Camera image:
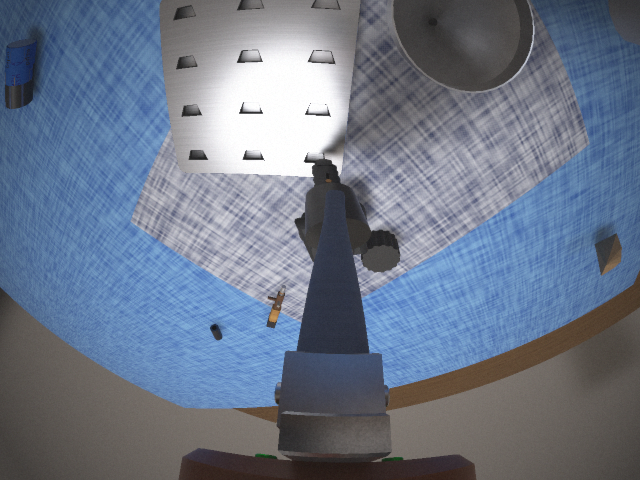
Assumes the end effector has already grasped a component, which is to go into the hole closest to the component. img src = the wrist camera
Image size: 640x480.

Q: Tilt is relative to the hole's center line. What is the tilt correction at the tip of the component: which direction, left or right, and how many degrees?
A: Right, 9°

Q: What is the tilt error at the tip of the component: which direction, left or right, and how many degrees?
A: Left, 9°

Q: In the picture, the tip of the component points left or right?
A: left

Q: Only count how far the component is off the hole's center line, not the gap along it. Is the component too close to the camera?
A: Yes.

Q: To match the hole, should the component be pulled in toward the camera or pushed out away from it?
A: Pushed out

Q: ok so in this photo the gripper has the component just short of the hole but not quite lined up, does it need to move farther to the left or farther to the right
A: farther to the left

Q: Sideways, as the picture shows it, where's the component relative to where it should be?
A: Too far right

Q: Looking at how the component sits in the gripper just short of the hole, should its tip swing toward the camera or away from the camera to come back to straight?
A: Its tip should swing 3° away from the camera.

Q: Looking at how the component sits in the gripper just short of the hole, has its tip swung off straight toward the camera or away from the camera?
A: Its tip has swung 3° toward the camera.
